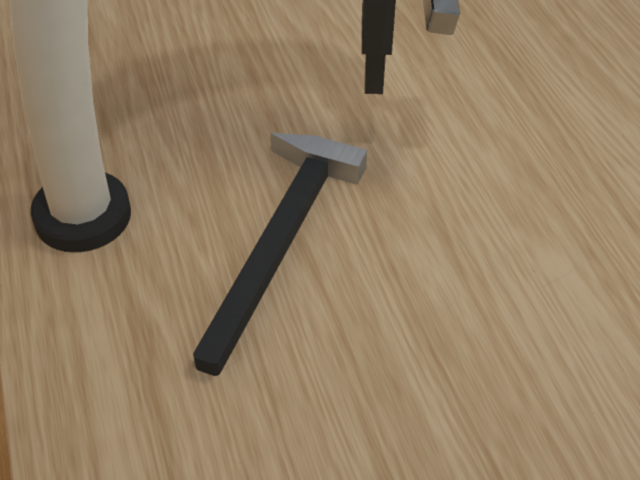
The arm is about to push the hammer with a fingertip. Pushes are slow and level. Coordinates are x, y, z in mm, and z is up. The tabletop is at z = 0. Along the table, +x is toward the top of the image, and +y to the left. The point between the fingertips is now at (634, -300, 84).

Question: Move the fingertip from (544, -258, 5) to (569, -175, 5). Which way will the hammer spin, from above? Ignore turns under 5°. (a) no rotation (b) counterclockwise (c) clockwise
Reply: c
